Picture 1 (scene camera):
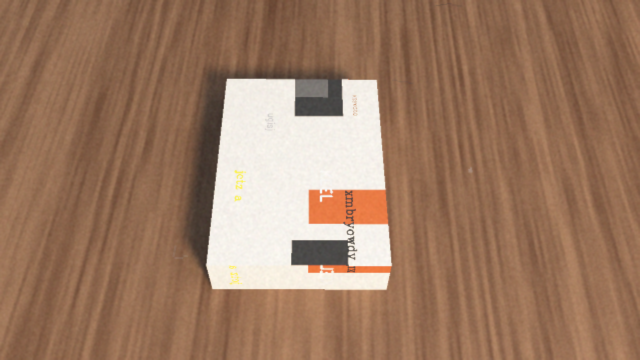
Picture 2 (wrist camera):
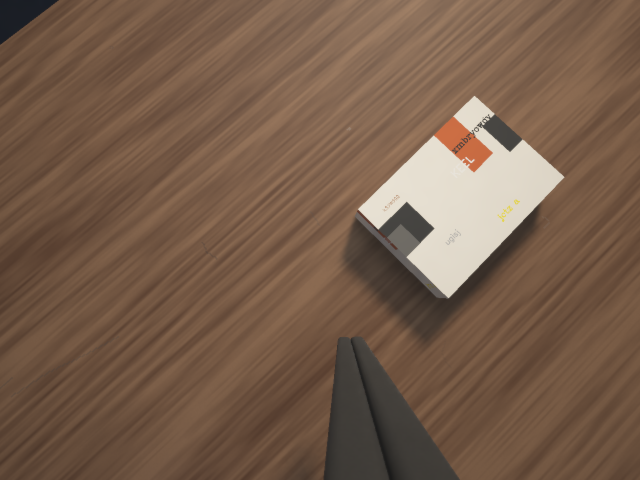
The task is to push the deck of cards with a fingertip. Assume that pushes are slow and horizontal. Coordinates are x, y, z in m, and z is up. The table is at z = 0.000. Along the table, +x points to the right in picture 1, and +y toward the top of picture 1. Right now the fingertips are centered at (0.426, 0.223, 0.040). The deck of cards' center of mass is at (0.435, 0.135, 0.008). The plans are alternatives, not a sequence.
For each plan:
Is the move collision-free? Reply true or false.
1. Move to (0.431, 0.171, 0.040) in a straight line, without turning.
true
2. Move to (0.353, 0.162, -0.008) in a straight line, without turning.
false
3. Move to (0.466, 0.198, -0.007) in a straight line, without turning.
false
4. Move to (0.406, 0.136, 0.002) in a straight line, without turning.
false
